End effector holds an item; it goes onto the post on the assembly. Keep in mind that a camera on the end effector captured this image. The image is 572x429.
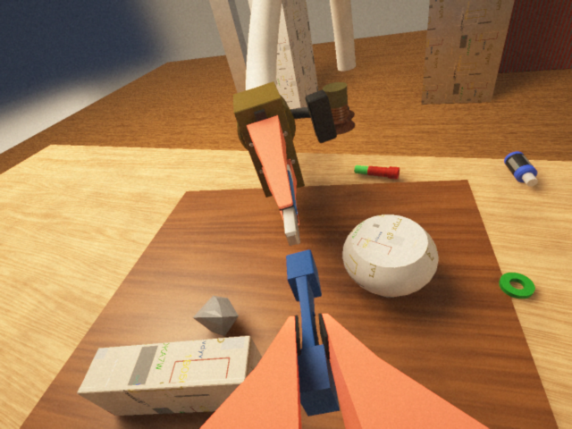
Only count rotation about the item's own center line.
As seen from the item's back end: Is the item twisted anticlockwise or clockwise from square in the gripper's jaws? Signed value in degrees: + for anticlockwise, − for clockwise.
12.0

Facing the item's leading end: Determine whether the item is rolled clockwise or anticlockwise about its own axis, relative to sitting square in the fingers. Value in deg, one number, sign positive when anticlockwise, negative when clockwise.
-12.0

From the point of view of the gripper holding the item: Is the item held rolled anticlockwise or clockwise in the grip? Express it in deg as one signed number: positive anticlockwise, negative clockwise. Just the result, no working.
12.0
